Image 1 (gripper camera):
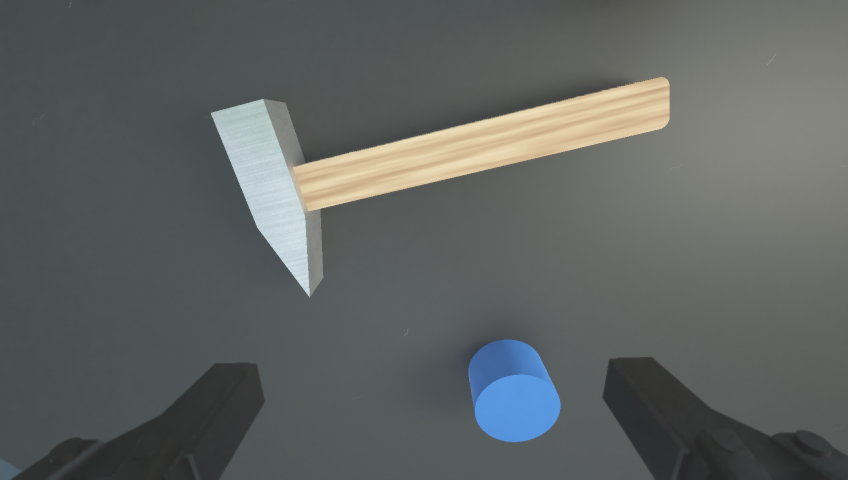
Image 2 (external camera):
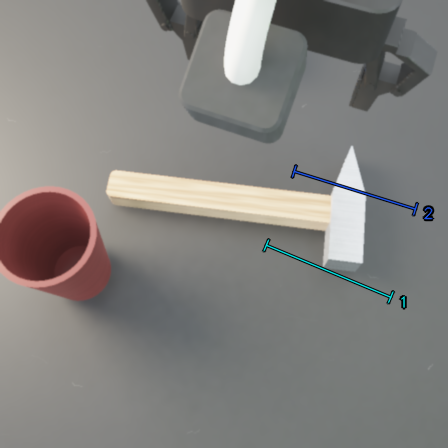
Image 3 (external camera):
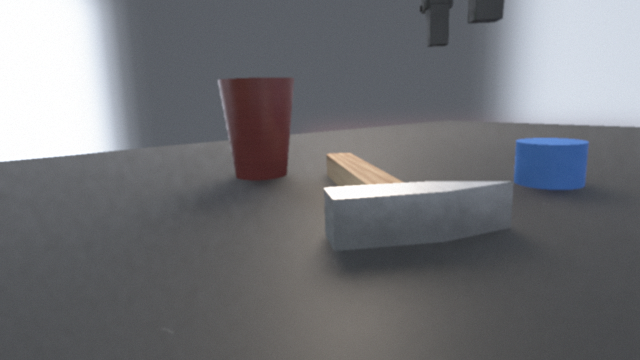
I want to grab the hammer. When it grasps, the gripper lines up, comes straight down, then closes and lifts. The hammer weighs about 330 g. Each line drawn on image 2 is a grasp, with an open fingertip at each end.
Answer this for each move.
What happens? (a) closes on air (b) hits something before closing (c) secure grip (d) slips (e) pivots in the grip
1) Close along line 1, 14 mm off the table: d
